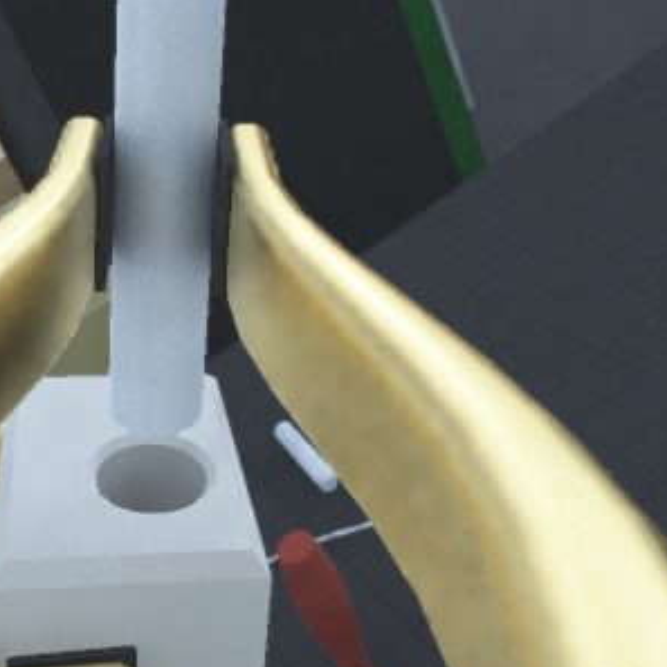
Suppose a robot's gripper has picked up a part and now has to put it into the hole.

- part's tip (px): (154, 420)
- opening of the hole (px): (151, 470)
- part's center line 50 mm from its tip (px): (170, 27)
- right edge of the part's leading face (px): (184, 421)
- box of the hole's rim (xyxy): [95, 437, 207, 507]
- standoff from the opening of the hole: 1.14 cm
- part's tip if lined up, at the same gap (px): (154, 395)
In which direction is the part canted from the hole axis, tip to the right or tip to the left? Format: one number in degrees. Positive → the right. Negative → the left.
0
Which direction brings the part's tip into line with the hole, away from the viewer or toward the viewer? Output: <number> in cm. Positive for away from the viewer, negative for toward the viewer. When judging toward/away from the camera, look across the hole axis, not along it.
0.56
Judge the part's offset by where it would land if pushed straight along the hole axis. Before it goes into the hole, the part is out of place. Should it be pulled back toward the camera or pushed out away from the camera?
Pushed out
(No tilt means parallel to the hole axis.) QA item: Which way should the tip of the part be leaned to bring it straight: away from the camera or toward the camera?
The tip should be leaned 2° toward the camera.
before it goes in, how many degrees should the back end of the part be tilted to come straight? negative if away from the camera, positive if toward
-2°
